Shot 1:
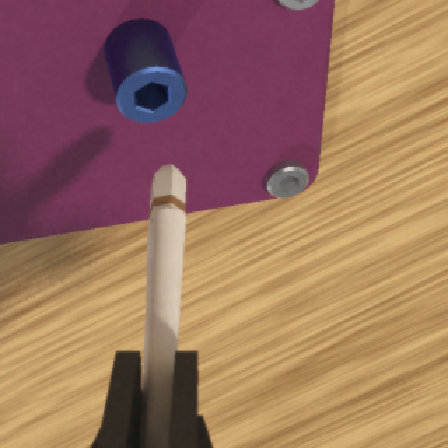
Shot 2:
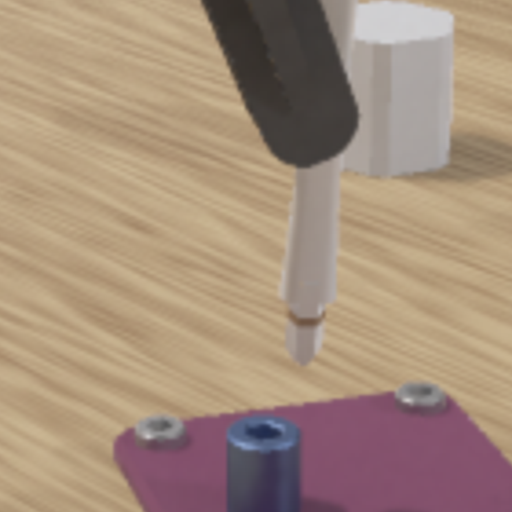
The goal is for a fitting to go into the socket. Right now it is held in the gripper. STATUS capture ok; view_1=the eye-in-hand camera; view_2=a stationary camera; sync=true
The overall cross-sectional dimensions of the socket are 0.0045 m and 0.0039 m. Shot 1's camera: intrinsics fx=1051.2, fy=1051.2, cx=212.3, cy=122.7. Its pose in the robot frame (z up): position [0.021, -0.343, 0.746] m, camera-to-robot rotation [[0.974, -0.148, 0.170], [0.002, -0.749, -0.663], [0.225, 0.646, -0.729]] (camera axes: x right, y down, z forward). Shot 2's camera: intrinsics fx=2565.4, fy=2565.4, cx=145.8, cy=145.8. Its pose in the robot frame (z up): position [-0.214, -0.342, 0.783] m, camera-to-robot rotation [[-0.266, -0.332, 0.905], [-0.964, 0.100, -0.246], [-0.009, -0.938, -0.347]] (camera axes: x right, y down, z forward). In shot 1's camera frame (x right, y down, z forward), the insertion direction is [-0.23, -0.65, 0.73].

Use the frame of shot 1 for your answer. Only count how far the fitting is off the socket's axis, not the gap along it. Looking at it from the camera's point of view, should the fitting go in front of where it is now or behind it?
front
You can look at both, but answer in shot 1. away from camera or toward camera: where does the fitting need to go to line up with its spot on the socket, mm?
toward camera, 4.6 mm
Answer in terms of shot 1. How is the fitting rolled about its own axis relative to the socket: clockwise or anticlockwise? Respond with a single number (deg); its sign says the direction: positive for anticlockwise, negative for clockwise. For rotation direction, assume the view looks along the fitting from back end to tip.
-14.3
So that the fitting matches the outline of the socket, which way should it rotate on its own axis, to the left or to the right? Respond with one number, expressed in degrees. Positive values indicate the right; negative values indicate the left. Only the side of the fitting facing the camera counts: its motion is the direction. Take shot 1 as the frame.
-14.3
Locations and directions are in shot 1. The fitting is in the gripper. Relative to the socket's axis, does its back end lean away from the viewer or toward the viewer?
Toward
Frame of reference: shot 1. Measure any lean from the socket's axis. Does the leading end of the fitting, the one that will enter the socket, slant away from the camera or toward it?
away
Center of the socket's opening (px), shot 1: (152, 97)
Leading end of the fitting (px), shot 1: (169, 170)
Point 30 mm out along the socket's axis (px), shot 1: (208, 289)
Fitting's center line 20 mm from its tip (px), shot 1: (162, 304)
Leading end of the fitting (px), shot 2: (302, 360)
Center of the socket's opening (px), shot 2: (263, 430)
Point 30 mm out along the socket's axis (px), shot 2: (265, 184)
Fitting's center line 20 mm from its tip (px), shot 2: (314, 215)
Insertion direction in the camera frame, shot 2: [0.01, 0.94, 0.35]
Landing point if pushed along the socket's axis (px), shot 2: (301, 424)
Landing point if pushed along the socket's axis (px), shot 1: (156, 126)
